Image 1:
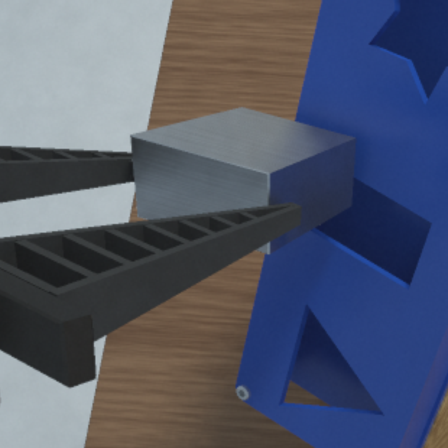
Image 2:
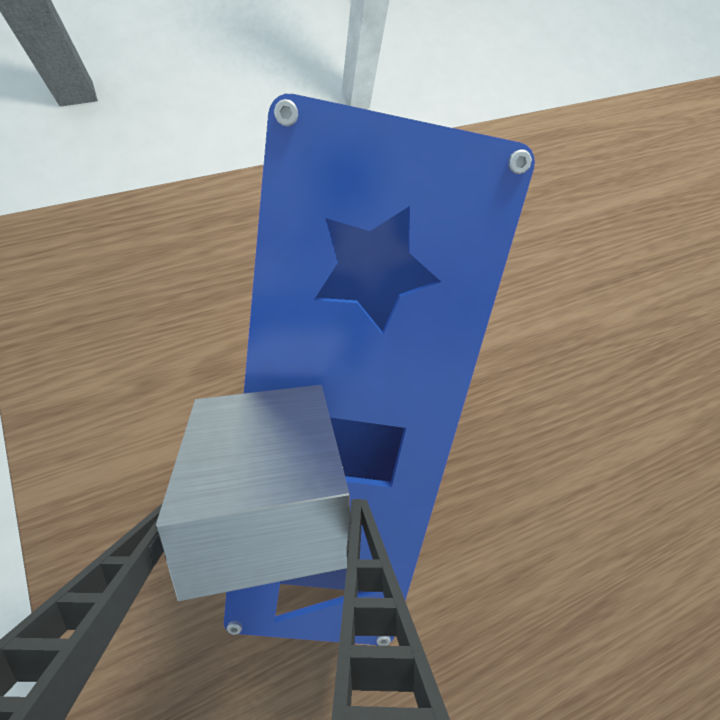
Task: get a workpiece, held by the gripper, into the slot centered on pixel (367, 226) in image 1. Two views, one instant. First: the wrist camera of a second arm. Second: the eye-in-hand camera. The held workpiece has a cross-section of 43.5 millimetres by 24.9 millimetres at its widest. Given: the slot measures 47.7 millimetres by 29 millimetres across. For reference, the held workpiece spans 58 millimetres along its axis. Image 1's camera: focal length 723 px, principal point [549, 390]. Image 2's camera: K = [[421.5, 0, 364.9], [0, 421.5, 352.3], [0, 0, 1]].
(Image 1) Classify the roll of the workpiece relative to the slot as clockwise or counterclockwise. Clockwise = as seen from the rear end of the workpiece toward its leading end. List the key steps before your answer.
Across its leading end, its midline runs from [297, 190] to [299, 122]
Matched to the slot, that would run from [291, 188] to [305, 124]
So it's rolled about 12° counterclockwise
Answer: Counterclockwise
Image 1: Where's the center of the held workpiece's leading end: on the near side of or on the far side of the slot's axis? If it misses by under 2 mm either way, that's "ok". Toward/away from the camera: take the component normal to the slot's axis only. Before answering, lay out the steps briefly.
Image 1: leading end at [298, 157], slot at [367, 226]
Image 2: leading end at [264, 421], slot at [340, 451]
Let g be the gap along the axis, d the offset away from image 1's camera, and s the offset downward in image 1
s ≈ -29.6 mm
In image 1 it looks 14.1 mm out along the axis: 0.59 g + 0.8 d + 0.07 s = 14.1
In image 2 it looks -28.2 mm across the axis (right is positive): -0.85 d + 0.52 s = -28.2
Solving: g = 7.0 mm, d = 15.1 mm
Answer: Far side
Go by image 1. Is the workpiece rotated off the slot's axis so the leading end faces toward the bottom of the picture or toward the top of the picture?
Up
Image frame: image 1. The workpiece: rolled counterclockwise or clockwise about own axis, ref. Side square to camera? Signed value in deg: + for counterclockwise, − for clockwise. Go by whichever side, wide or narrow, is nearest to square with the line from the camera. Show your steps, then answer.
Across its leading end, its midline runs from [297, 190] to [299, 122]
Square to the camera, that would run from [314, 190] to [281, 123]
So it's rolled about 32° clockwise
Answer: -32
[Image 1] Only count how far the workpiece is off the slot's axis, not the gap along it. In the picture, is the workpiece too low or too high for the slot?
It's too high in the picture.
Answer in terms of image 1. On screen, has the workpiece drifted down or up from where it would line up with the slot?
Up
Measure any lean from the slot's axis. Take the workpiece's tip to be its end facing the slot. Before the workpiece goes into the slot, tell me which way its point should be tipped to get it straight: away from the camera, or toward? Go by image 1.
Toward
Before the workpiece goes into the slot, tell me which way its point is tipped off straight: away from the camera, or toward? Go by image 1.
Away
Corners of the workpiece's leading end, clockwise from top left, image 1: [242, 106], [356, 137], [352, 205], [243, 175]
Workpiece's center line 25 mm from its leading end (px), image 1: [260, 172]
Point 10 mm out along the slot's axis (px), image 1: [352, 231]
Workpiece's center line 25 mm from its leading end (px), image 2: [263, 464]
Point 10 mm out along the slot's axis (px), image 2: [340, 466]
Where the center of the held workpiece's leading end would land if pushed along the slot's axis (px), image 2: [267, 411]
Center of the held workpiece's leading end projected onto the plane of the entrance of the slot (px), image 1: [310, 155]
